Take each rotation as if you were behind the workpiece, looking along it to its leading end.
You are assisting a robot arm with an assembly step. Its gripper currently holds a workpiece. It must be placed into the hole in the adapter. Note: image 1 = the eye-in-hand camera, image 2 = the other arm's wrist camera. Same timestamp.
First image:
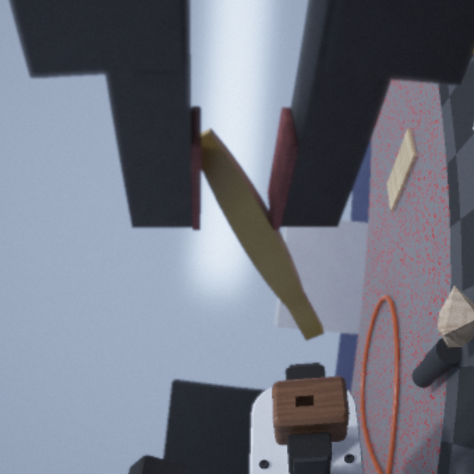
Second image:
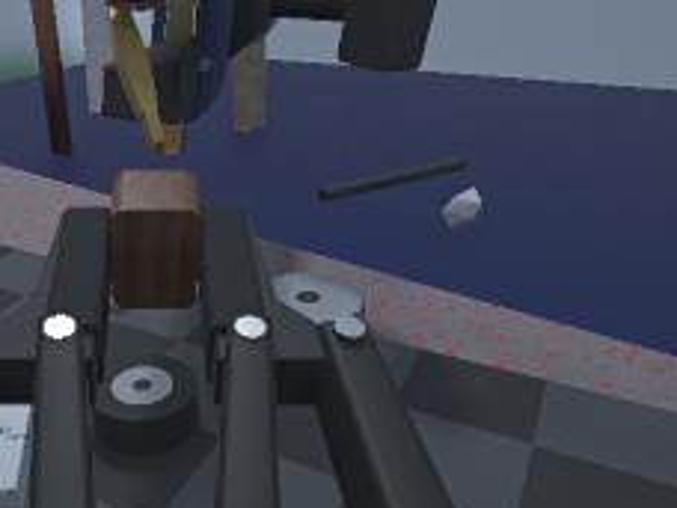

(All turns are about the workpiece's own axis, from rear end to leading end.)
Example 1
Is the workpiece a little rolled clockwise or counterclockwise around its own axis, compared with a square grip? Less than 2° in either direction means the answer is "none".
clockwise
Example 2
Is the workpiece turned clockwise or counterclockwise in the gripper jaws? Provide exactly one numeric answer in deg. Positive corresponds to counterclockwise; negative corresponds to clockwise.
-8.6
